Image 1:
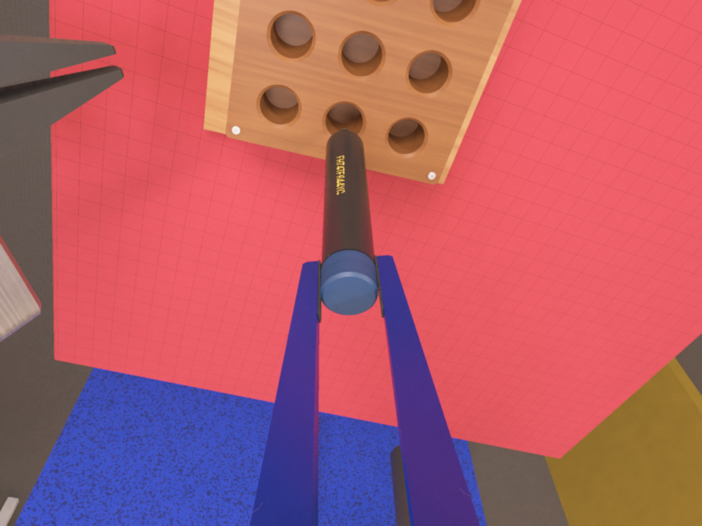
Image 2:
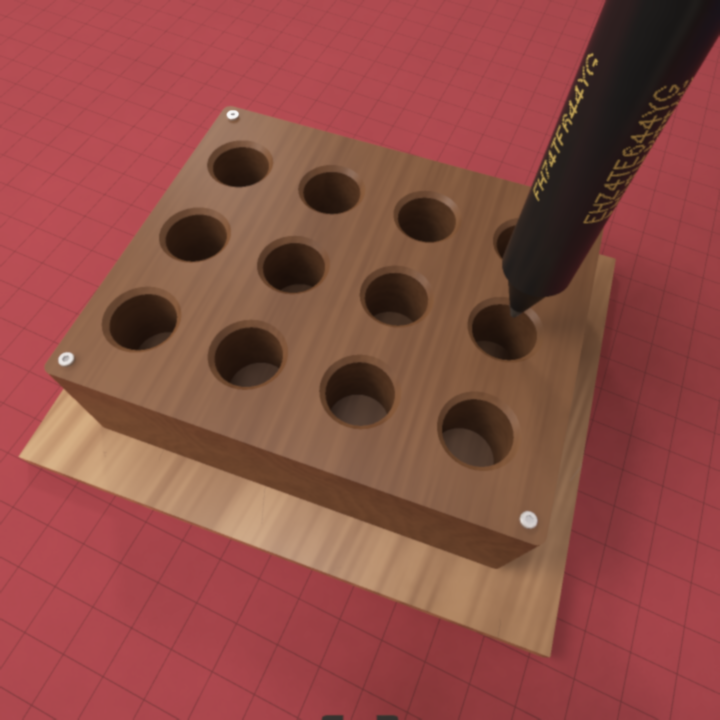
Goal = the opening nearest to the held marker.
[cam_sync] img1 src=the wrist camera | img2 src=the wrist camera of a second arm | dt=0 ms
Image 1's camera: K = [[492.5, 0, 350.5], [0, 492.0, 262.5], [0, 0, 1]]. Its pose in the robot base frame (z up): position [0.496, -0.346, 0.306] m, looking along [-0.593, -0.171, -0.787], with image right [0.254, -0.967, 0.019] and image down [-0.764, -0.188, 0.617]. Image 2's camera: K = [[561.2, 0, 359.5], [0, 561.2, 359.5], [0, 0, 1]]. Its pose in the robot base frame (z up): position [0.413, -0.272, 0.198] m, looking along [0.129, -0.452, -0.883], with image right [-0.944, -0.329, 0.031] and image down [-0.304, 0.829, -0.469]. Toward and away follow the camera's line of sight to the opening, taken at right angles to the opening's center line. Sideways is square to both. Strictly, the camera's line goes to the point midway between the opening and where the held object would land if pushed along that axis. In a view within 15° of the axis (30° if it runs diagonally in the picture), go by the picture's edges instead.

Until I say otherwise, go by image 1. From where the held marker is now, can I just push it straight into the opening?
Yes. It's lined up and straight, so slide it straight in.

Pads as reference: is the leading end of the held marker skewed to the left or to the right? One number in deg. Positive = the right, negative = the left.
1

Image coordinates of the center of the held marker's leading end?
[344, 129]

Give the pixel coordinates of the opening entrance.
[344, 123]

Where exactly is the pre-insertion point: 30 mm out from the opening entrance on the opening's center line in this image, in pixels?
[344, 147]

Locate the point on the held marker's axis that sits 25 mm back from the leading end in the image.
[345, 150]

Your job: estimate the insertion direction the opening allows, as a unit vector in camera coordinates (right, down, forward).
[-0.02, -0.62, 0.79]

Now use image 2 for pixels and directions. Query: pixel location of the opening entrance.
[505, 328]

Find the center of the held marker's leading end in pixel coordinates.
[513, 314]

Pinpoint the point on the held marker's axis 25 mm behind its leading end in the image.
[539, 262]

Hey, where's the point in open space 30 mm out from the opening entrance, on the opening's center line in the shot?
[535, 269]

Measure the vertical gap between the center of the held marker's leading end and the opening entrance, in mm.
8

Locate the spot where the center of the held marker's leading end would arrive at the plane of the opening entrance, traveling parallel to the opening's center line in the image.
[506, 328]

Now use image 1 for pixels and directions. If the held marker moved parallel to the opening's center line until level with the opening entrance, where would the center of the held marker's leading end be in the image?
[344, 123]
